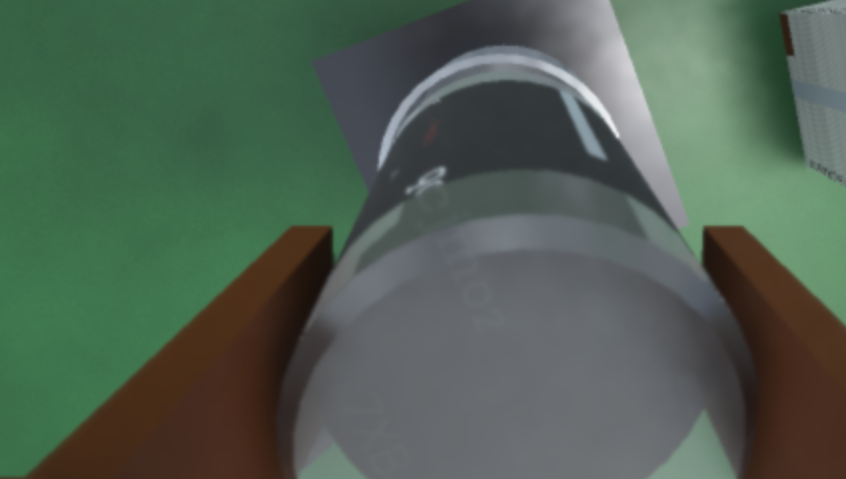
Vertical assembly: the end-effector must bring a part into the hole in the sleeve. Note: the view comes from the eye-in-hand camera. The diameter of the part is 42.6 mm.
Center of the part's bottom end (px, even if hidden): (506, 185)
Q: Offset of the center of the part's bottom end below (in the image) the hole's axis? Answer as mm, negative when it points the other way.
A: -1.1
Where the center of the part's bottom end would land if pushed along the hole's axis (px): (507, 171)
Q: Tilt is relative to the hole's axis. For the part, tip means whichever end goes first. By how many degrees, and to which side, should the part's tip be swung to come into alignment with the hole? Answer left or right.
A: 3 degrees, right
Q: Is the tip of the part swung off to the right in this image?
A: No.
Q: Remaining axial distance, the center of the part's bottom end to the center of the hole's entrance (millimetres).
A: Unclear when looking along the axis: probably 3 to 17 mm. A side view would settle it.
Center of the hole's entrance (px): (502, 177)
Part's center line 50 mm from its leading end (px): (519, 364)
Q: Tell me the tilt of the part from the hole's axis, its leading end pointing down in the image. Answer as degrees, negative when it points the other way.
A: -6
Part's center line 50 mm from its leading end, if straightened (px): (495, 318)
